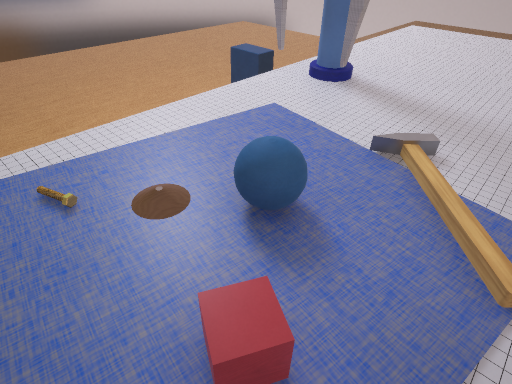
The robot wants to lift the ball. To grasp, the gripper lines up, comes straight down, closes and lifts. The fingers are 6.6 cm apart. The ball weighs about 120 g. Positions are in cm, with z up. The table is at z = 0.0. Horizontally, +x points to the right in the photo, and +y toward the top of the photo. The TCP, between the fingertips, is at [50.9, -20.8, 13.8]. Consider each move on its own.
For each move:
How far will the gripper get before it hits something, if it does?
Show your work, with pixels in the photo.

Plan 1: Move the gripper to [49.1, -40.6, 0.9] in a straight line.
Path of the gripper's tip: [309, 57] to [299, 358]
Height above the table: 13.8 cm to 0.9 cm
After 22.3 cm, a finger hits the cube at [263, 260].
Answer: About 22.3 cm

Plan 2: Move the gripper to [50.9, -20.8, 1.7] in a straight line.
Path of the gripper's tip: [309, 57] to [296, 172]
Height above the table: 13.8 cm to 1.7 cm
Nothing is in the way.
Answer: All the way
